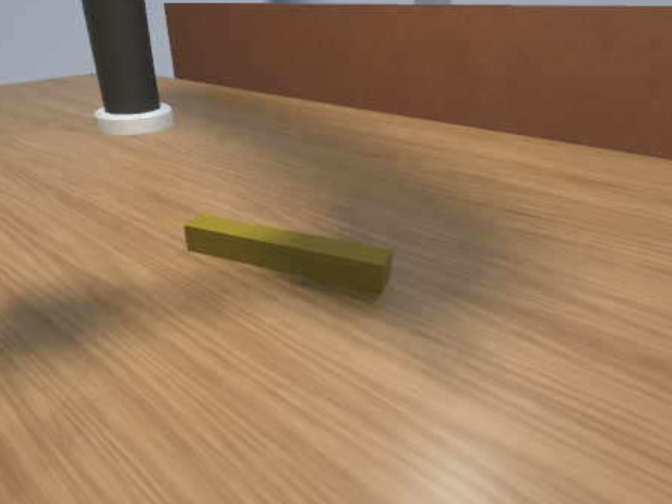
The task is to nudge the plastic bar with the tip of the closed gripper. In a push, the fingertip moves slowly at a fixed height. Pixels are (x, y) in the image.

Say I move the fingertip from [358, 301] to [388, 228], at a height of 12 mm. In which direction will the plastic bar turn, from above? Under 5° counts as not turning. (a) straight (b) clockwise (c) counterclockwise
c
